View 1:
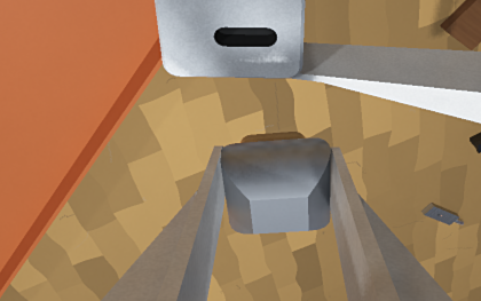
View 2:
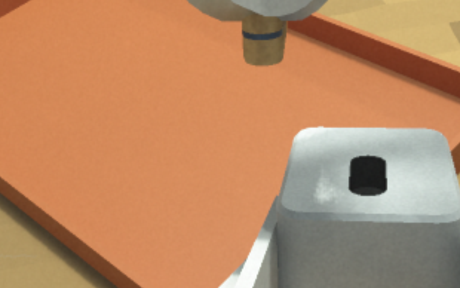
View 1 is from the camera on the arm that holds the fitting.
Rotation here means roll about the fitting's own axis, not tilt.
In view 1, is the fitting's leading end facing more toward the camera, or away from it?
away
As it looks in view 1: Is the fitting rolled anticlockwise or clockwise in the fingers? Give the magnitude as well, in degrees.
3 degrees anticlockwise
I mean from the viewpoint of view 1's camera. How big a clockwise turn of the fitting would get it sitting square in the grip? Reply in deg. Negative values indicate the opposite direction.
3
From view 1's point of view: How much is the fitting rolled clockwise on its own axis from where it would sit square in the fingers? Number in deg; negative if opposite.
-3
